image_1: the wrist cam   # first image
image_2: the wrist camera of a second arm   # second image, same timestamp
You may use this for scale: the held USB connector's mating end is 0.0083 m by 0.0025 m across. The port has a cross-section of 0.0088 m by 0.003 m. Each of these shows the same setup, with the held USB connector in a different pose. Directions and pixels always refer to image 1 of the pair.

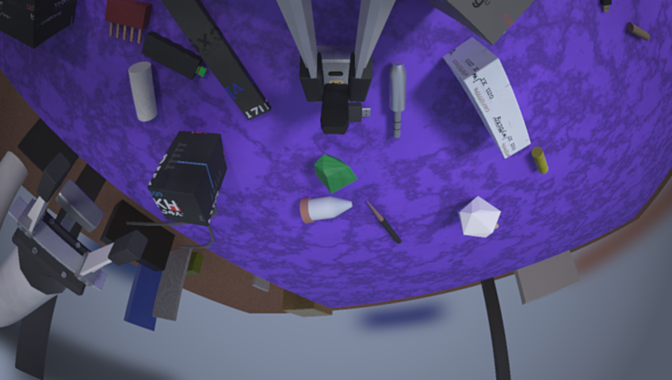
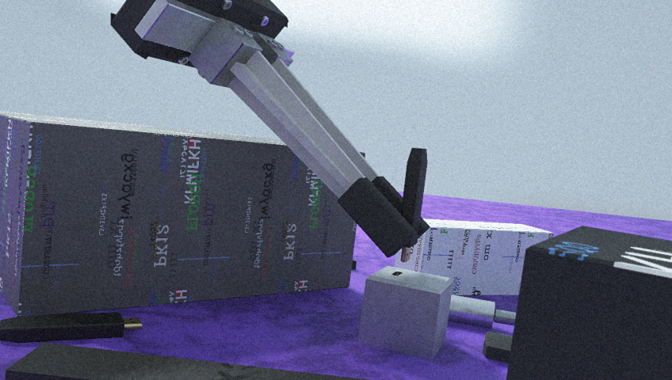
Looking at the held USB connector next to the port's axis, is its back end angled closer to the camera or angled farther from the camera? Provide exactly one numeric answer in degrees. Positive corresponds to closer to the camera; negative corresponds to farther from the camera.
0
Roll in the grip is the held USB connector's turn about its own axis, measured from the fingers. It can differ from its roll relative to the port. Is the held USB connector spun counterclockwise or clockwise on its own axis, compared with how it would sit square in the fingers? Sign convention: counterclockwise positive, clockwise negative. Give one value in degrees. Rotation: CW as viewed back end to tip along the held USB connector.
0
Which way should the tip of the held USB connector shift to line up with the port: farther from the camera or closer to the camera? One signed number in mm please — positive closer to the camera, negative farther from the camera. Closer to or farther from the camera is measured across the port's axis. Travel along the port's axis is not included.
3
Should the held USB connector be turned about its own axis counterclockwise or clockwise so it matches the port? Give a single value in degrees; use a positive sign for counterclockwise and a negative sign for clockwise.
0
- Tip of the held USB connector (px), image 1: (336, 81)
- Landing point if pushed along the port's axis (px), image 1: (336, 77)

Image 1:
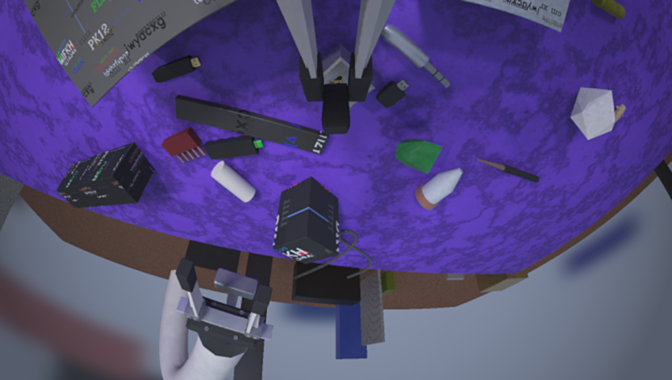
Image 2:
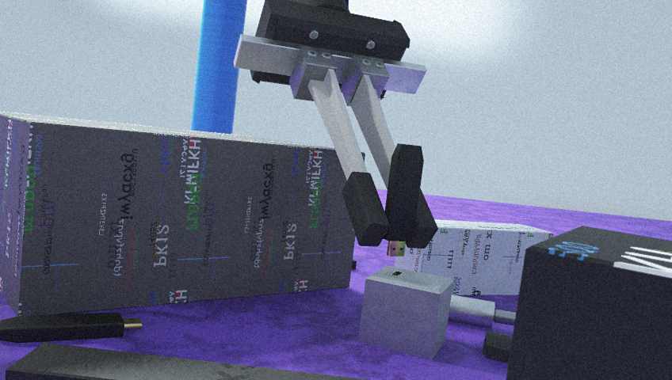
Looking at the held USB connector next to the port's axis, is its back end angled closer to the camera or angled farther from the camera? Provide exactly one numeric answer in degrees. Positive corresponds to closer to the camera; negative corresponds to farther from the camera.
0
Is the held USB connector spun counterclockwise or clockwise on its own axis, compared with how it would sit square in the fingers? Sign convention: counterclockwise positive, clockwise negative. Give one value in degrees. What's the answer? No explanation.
3
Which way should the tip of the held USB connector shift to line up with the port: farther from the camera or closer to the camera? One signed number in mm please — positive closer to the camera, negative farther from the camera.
-3
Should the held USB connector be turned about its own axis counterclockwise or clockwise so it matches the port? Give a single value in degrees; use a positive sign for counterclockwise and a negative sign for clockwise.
43
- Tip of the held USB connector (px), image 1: (336, 81)
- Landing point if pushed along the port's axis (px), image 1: (336, 76)
